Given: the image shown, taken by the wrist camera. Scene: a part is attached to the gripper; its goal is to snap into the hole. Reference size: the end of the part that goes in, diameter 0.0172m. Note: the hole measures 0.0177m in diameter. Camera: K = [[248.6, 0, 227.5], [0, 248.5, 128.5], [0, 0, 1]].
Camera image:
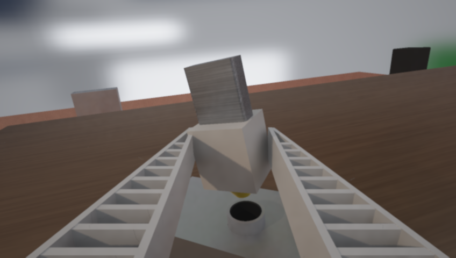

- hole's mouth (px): (245, 210)
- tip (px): (243, 193)
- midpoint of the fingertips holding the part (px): (231, 141)
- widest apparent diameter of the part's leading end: 16 px
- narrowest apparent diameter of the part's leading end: 9 px
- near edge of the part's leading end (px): (243, 197)
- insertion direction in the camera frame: [0.07, 0.94, 0.33]

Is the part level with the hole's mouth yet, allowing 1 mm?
no
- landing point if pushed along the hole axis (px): (244, 209)
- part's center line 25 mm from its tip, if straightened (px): (241, 153)

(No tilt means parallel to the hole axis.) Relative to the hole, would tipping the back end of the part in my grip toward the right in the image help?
Yes

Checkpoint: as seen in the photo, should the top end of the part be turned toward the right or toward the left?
right
